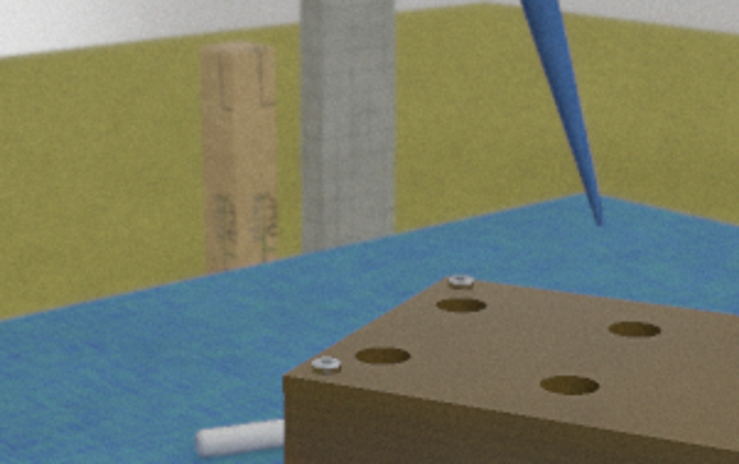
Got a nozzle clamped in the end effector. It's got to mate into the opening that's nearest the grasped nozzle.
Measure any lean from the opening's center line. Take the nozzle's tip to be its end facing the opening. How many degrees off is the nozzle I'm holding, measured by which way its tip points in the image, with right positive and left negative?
16°
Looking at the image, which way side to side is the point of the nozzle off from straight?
Right
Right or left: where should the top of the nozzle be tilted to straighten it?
right
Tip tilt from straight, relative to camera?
11° away from the camera.
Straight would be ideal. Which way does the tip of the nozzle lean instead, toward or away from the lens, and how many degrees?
Away from the lens, 11°
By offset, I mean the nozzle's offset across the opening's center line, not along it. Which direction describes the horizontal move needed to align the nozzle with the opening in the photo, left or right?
Left
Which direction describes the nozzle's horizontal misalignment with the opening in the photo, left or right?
Right
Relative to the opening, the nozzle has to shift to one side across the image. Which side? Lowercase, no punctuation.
left
